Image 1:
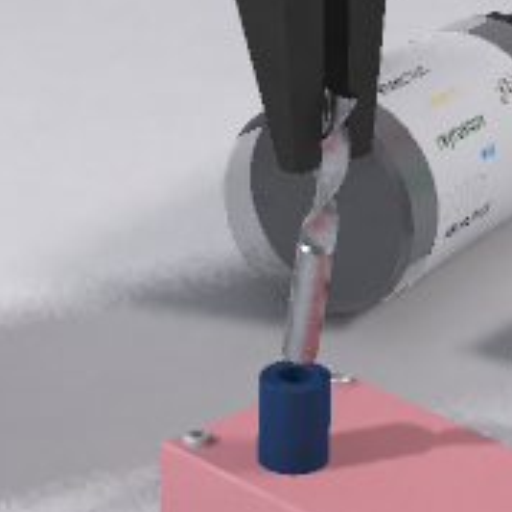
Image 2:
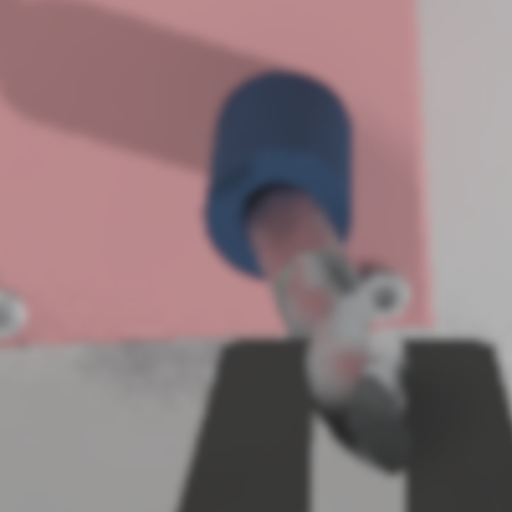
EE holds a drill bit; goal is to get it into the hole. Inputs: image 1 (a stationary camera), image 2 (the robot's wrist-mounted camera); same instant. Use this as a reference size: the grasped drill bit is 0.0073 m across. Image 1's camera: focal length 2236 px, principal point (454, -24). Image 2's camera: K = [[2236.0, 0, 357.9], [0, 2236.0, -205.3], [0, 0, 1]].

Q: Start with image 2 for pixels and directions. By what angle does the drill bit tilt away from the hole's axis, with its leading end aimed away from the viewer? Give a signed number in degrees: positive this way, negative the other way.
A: 17
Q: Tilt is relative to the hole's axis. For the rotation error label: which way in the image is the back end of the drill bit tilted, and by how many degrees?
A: Right, 6°
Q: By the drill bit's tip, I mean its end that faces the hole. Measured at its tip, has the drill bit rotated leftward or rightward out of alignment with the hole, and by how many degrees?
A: Leftward, 6°
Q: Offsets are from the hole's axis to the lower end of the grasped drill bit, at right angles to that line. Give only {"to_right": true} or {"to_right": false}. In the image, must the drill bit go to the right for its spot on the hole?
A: {"to_right": false}
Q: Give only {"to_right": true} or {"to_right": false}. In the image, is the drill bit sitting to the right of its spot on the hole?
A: {"to_right": true}
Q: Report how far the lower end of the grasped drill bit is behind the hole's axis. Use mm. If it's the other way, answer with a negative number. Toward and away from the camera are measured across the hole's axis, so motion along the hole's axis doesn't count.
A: -2.3
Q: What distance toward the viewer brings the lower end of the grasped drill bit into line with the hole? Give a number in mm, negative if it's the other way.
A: -2.3
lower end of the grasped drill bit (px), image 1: (299, 354)
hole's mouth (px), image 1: (295, 374)
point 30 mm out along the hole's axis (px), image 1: (299, 236)
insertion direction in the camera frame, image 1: [-0.04, 0.97, 0.26]
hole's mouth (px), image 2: (277, 218)
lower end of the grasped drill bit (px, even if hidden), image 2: (286, 225)
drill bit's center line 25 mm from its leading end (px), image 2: (314, 284)
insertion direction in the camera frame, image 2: [0.00, -0.30, 0.95]
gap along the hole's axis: 5.5 mm
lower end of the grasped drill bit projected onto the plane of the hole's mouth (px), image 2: (288, 198)
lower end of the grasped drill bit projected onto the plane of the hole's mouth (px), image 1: (298, 379)
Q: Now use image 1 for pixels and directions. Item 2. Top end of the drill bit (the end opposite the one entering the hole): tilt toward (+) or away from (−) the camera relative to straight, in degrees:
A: 18°
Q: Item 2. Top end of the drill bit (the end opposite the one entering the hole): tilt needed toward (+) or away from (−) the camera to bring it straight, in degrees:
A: -18°
